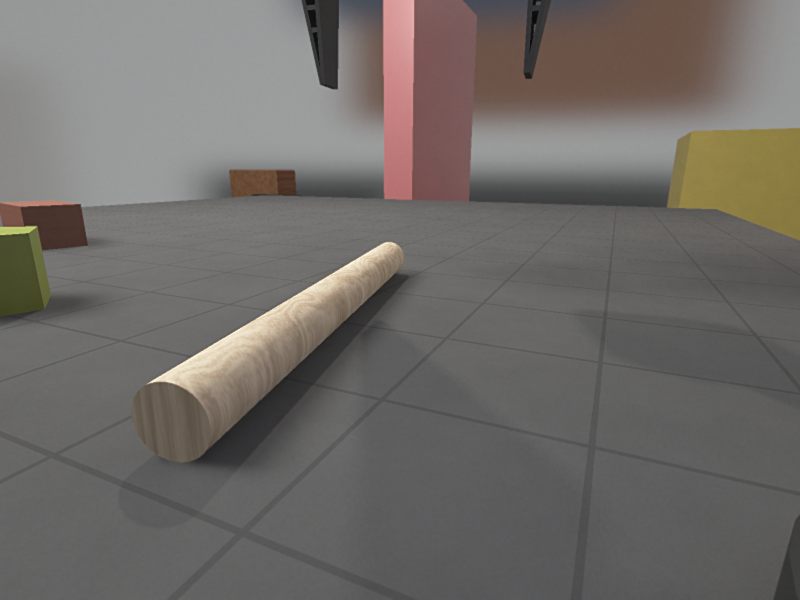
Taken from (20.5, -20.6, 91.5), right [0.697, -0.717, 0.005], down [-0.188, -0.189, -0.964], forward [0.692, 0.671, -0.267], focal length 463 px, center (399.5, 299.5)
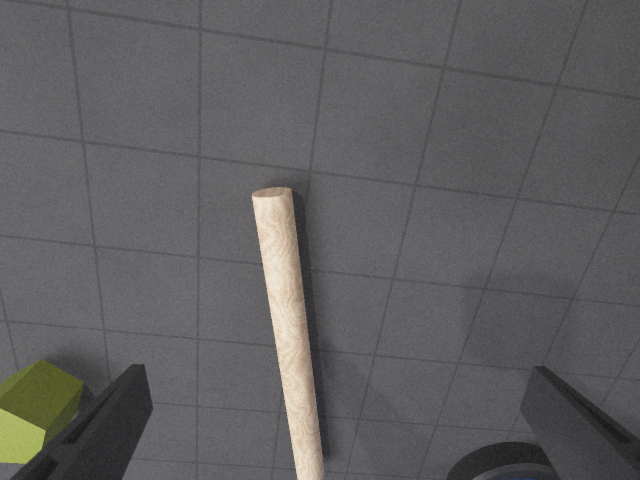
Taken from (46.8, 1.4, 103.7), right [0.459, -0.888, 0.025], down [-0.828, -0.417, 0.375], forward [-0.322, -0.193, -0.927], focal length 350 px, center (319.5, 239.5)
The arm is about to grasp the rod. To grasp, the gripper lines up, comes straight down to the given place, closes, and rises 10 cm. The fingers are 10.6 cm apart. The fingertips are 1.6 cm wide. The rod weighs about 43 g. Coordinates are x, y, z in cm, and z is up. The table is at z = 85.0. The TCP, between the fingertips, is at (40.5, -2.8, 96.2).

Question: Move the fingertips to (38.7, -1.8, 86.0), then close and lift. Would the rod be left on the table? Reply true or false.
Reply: false

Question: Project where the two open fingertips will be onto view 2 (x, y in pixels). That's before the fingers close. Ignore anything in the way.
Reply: (199, 264) and (388, 267)

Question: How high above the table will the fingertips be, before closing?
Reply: 1.0 cm

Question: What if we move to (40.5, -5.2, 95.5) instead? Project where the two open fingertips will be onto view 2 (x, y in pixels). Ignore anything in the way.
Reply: (237, 398) and (575, 398)

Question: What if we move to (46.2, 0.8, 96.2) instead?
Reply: (59, 136) and (567, 150)

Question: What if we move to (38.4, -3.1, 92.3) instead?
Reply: (182, 352) and (443, 353)

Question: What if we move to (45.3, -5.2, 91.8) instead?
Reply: (306, 226) and (593, 232)

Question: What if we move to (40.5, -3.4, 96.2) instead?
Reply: (170, 394) and (542, 395)

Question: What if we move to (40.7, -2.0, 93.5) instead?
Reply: (163, 315) and (469, 318)
